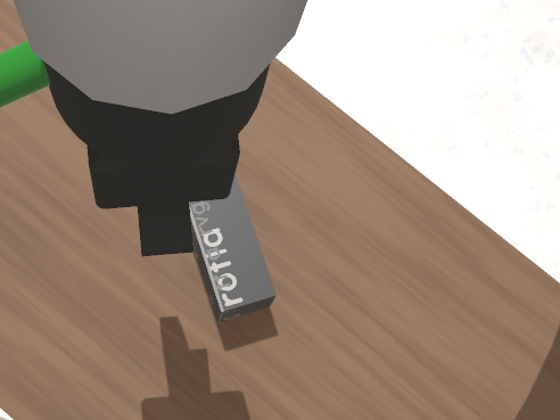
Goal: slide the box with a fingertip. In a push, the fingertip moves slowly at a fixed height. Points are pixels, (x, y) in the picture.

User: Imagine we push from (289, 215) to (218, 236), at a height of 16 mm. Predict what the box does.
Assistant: It slides, and turns counterclockwise by about 20° (seen from above).
